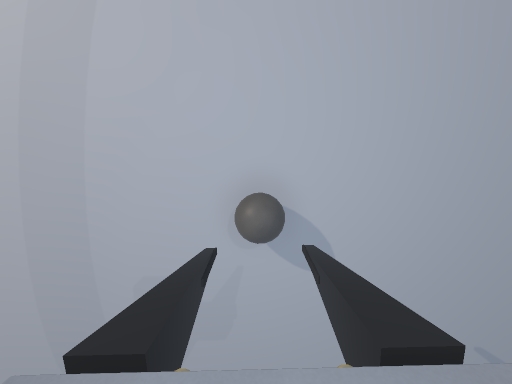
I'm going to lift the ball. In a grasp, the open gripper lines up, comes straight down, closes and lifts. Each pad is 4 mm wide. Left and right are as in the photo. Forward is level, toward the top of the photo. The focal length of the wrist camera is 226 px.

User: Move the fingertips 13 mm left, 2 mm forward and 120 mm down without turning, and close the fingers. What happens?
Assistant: A finger hits the ball on the way in.

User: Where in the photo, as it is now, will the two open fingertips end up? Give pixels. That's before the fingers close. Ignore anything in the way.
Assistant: [224, 203] and [270, 201]

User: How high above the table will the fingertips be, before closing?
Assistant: 31 mm

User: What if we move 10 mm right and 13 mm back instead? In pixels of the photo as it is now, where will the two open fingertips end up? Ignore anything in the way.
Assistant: [233, 269] and [317, 267]

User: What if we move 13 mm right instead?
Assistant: [237, 250] and [322, 247]
